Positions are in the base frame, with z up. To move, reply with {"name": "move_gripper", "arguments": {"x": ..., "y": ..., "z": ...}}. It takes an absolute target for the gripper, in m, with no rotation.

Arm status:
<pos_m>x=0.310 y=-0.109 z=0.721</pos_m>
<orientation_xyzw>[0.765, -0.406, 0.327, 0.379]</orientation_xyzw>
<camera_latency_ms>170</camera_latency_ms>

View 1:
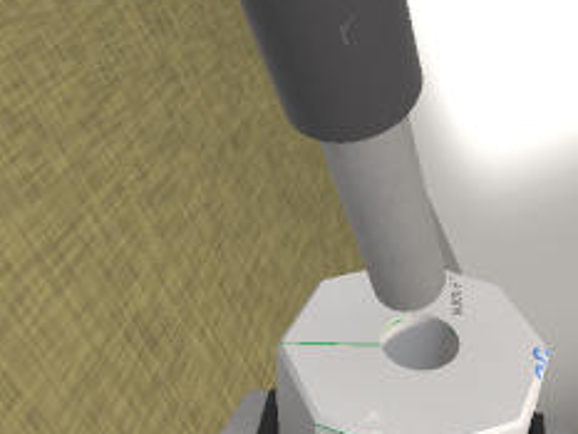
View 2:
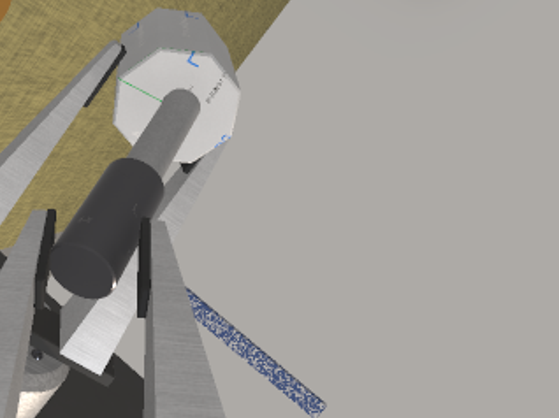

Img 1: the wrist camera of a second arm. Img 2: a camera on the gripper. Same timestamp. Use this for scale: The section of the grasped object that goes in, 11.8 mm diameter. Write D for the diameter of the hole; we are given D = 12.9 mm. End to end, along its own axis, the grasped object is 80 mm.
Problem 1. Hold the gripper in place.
{"name": "move_gripper", "arguments": {"x": 0.310, "y": -0.109, "z": 0.721}}
